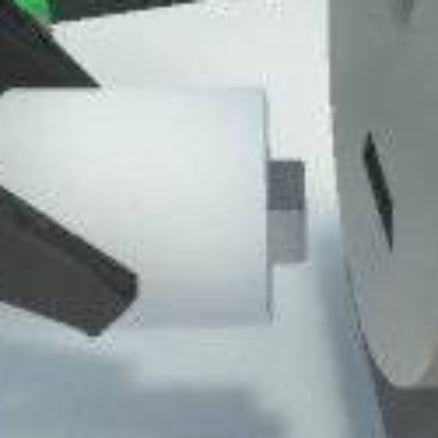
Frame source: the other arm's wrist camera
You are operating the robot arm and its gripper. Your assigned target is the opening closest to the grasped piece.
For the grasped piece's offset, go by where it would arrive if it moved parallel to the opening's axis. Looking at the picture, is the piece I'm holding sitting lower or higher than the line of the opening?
lower
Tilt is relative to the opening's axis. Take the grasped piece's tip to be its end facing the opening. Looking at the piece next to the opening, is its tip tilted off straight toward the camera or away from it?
Its tip is tilted off toward the camera.
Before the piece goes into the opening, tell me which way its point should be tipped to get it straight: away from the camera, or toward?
Away
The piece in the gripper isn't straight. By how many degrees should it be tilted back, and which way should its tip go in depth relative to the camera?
7°, tip away from the camera
